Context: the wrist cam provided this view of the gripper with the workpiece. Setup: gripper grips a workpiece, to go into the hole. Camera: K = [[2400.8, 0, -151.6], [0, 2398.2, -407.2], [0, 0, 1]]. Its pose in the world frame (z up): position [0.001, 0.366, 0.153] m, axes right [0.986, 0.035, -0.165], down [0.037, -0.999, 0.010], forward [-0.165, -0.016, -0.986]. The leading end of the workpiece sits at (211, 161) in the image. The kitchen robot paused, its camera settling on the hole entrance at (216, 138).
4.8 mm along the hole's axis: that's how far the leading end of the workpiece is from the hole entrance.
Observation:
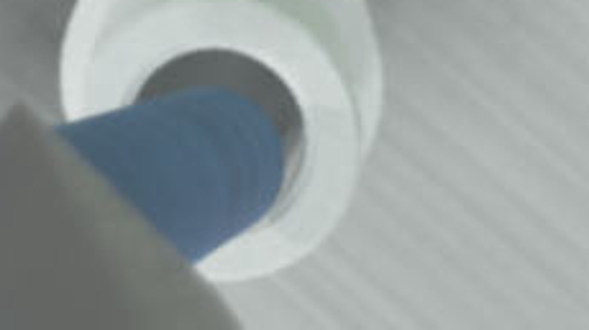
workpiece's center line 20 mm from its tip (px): (146, 190)
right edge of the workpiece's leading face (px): (285, 164)
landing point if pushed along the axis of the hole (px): (212, 141)
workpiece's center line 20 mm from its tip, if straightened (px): (204, 257)
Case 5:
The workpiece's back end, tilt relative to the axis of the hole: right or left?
left
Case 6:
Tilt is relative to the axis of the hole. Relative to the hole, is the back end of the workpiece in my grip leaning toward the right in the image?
No
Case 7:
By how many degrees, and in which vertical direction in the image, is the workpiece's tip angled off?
9° down
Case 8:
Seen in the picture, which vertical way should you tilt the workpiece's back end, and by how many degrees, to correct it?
Down, 9°
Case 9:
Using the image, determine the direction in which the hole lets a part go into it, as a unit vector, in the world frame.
[0.00, 0.00, -1.00]
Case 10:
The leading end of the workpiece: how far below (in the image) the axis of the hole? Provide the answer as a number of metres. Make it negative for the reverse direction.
0.0002
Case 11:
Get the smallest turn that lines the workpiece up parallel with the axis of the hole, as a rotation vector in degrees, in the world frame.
[9, 9, 0]
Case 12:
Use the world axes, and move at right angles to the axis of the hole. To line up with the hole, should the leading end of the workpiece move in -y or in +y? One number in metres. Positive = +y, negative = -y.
0.0002
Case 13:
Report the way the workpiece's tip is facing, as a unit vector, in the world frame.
[0.15, -0.15, -0.98]
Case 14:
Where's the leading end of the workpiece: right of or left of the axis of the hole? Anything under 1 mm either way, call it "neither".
neither
